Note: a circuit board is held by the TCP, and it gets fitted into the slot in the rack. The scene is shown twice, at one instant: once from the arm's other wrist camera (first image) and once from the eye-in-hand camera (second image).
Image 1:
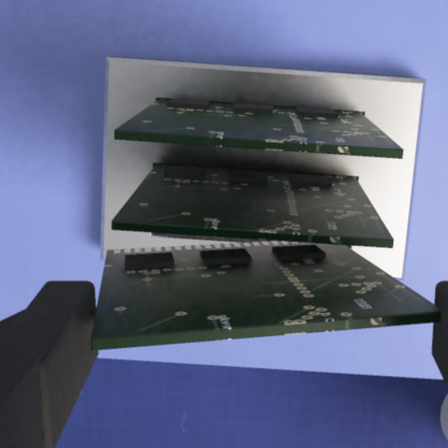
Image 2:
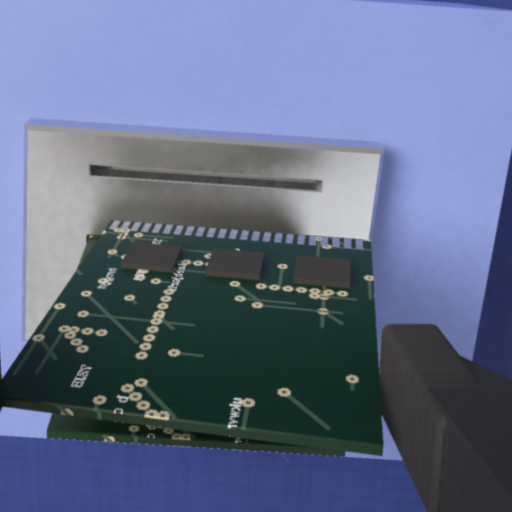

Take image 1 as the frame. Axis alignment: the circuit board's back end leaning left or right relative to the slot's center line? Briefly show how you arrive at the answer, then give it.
Leading end at (224, 247)
50 mm back along its center line: (274, 326)
If it were straight, that would be at (202, 371)
The difference has a component of 66.9 px right
At about 7.52 px/mm, that's 66.9 / 7.52 = 8.9 mm
Its back end leans asin(8.9 / 50) = 10° that way, so its leading end points left
=> right
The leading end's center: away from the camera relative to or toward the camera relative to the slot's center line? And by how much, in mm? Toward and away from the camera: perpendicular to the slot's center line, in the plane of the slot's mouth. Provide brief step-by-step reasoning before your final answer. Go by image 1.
Image 1: leading end at (224, 247), slot at (251, 237)
Image 2: leading end at (236, 232), slot at (206, 178)
Let g be the gap along the axis, d the offset away from image 1's camera, and s the offset to the right in image 1
s ≈ -5.7 mm
In image 1 it looks 2.2 mm out along the axis: 0.31 g + 0.95 d + 0.06 s = 2.2
In image 2 it looks 10.3 mm out along the axis: 0.27 g - 0.95 d - 0.17 s = 10.3
Solving: g = 20.5 mm, d = -4.0 mm
=> 4.0 mm toward
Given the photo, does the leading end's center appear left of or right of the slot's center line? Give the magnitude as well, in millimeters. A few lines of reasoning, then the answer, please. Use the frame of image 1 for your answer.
Leading end at (224, 247), slot at (251, 237)
Gap along the axis ≈ 20.3 mm
Pushed straight in, it lands at (229, 219)
Its miss has a component of 24.1 px left
Scale that way ≈ 4.19 px/mm
Offset = 24.1 / 4.19 = 5.8 mm
=> 5.8 mm left
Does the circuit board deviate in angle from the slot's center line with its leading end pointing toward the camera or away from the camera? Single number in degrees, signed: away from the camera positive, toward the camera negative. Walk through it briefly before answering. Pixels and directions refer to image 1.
Leading end at (224, 247)
50 mm back along its center line: (274, 326)
If it were straight, that would be at (202, 371)
The difference has a component of 47.1 px toward the camera
At about 7.01 px/mm, that's 47.1 / 7.01 = 6.7 mm
Its back end leans asin(6.7 / 50) = 8° that way, so its leading end points away from the camera
=> 8
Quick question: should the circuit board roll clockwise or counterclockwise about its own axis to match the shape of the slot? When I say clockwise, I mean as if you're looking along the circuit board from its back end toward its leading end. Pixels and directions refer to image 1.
clockwise
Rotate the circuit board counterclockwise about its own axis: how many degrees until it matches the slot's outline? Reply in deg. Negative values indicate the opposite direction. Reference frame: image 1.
-4
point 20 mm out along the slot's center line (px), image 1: (249, 267)
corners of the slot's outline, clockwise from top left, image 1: (151, 226), (351, 239), (350, 248), (151, 235)
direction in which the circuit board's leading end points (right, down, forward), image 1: [-0.19, -0.05, 0.98]
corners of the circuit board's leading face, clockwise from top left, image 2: (113, 219), (368, 239), (367, 247), (114, 227)
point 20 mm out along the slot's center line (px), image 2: (208, 208)
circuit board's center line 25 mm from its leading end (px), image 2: (214, 306)
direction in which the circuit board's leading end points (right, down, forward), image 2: [0.19, -0.36, 0.91]
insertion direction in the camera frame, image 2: [0.00, -0.26, 0.97]
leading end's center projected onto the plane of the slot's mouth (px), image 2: (231, 199)
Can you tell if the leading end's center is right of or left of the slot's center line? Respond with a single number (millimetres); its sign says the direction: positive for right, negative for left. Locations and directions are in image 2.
4.7
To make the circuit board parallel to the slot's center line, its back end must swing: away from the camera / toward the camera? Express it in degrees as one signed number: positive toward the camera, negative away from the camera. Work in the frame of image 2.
5
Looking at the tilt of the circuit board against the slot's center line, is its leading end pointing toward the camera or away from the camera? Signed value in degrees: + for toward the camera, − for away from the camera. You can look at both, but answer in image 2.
5
